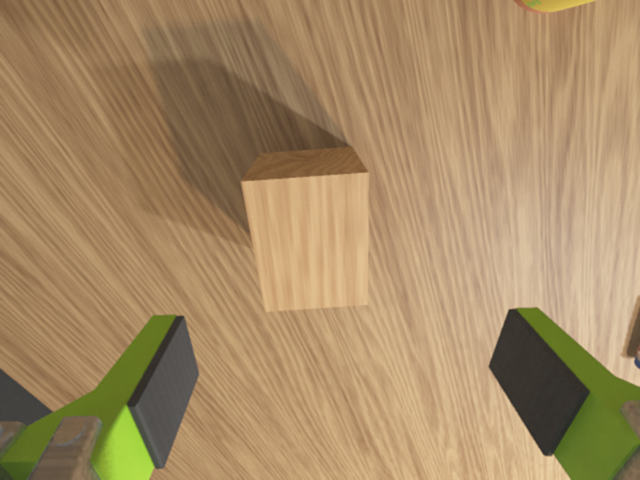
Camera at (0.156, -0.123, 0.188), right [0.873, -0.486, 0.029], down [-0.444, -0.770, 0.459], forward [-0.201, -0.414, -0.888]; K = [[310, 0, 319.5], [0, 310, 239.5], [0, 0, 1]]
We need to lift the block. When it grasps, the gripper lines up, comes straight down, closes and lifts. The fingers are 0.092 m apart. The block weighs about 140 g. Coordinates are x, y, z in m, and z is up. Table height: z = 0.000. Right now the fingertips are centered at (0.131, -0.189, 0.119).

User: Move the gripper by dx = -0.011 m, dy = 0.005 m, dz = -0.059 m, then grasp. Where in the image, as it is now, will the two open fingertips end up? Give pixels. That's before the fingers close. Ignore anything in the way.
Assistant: (210, 252) and (405, 249)

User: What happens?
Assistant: The fingers miss it, and close on air.
